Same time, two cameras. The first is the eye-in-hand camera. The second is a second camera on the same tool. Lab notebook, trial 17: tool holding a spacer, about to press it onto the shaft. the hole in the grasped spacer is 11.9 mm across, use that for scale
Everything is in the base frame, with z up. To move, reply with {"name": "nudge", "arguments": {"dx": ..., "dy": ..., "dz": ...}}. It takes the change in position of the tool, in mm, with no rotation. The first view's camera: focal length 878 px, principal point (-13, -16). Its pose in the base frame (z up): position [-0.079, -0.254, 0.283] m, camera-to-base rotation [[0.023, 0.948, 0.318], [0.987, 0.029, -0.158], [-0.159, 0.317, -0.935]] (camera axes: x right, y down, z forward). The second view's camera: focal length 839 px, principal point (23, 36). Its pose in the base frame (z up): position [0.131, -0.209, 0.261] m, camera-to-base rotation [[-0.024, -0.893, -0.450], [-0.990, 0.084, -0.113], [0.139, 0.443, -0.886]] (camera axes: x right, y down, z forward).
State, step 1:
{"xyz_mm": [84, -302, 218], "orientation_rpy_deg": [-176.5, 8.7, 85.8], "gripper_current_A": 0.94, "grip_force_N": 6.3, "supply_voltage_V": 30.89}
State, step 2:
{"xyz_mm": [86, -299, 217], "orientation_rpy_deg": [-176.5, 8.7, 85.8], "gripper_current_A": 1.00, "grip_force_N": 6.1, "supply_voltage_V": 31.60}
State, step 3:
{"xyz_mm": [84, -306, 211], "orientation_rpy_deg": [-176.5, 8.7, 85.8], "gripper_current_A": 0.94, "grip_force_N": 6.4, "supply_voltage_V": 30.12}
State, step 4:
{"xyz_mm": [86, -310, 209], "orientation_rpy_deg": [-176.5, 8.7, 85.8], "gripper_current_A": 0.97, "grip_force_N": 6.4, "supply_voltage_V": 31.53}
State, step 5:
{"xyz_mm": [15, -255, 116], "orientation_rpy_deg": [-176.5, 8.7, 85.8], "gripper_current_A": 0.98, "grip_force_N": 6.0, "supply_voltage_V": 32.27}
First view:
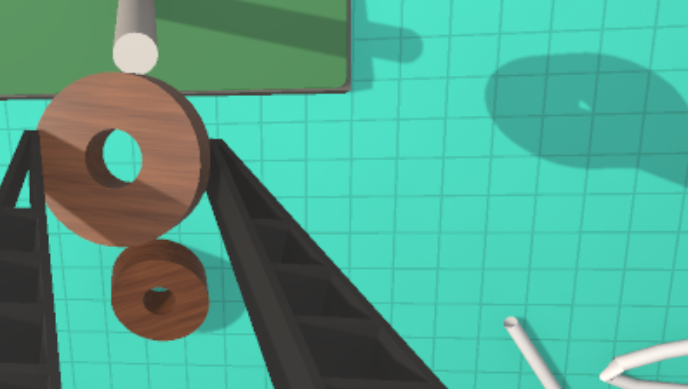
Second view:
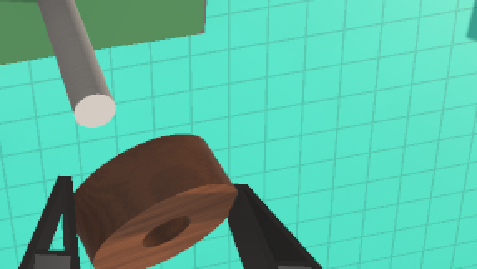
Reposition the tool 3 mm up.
{"name": "nudge", "arguments": {"dx": 0, "dy": 0, "dz": 3}}
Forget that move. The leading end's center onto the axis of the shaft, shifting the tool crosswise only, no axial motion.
{"name": "nudge", "arguments": {"dx": -11, "dy": 1, "dz": -1}}
